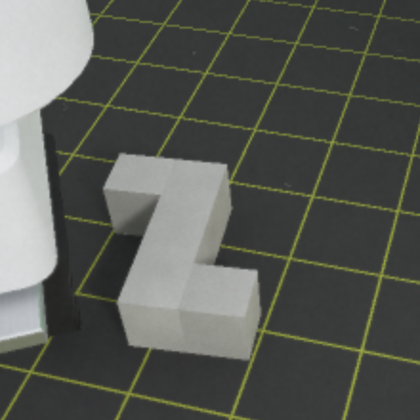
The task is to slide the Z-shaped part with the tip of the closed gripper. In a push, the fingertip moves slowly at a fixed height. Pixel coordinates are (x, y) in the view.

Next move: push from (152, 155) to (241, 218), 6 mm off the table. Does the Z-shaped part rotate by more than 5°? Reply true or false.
true

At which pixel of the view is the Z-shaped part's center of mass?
(180, 250)
